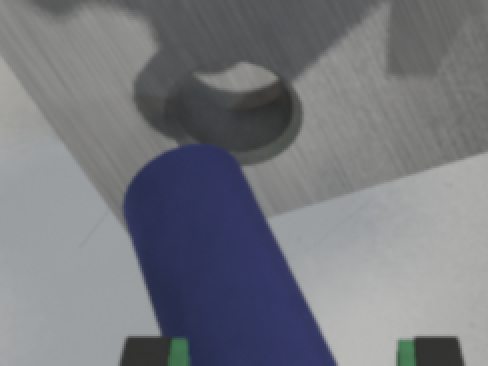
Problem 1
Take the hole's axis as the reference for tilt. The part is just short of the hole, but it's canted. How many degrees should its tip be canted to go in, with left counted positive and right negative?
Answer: -21°

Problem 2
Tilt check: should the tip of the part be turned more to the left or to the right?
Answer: right

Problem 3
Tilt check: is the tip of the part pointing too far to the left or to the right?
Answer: left

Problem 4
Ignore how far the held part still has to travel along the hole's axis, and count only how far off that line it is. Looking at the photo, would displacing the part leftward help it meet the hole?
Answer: No

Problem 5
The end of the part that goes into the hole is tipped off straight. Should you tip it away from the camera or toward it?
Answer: toward

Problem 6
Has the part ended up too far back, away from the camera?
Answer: Yes

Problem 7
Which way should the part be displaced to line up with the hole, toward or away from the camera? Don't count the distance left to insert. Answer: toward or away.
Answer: toward
